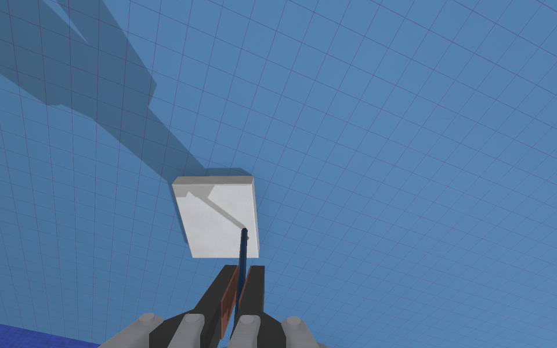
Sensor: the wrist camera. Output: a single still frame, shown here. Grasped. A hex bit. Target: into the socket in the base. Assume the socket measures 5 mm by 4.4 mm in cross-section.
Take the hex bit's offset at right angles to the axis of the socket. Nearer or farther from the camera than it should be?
nearer

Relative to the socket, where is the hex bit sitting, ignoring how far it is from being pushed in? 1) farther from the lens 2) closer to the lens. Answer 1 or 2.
2

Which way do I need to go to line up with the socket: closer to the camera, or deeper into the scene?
Deeper into the scene.

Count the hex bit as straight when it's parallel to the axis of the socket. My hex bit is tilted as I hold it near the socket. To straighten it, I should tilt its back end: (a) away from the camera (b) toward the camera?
a

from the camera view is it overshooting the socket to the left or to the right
to the left

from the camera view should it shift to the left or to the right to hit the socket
to the right

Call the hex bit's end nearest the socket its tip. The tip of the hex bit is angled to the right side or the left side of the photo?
It is angled to the left side.

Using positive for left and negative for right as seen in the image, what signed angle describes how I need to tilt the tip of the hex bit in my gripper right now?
-5°

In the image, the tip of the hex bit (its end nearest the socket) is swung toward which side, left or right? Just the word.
left
